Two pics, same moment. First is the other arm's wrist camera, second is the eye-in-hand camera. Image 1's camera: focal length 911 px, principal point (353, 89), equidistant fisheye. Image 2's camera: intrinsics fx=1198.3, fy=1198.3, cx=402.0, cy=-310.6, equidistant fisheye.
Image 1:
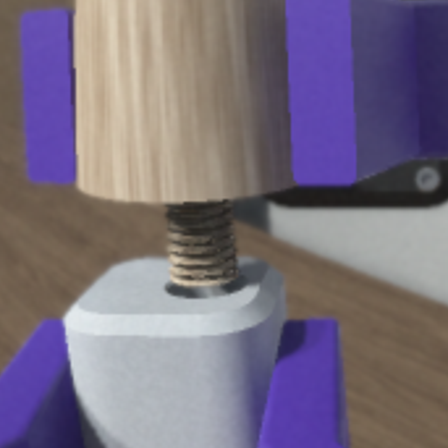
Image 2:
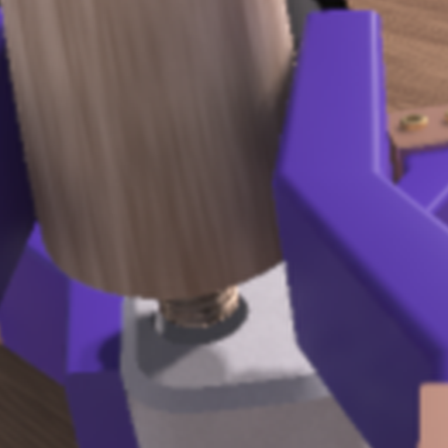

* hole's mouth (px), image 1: (206, 284)
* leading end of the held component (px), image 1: (204, 277)
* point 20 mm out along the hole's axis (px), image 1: (193, 143)
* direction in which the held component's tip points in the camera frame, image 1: [0.04, 0.99, 0.10]
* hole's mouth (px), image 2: (199, 313)
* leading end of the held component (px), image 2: (198, 303)
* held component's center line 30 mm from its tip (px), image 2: (158, 95)
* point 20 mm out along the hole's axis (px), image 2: (176, 180)
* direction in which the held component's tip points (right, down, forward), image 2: [0.07, 0.98, 0.19]
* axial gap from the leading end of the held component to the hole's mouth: 1 mm
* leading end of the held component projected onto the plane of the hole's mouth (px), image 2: (200, 311)
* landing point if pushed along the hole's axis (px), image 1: (205, 285)
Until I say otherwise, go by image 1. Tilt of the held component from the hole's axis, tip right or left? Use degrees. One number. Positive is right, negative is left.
-1
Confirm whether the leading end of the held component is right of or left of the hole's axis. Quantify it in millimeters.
0 mm
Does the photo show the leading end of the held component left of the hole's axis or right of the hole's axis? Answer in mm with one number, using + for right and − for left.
0
